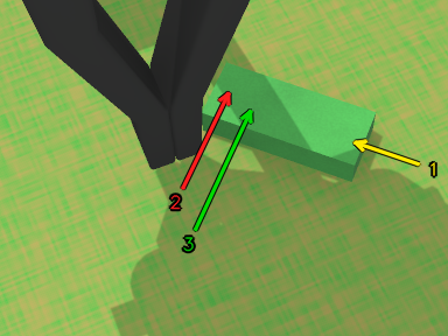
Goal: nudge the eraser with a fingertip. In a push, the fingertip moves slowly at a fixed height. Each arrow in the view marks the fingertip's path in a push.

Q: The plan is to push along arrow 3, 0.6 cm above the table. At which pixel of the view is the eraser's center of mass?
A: (288, 121)

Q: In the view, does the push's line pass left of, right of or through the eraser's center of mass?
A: Left of it

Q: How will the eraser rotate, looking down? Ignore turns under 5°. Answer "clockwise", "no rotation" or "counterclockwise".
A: clockwise
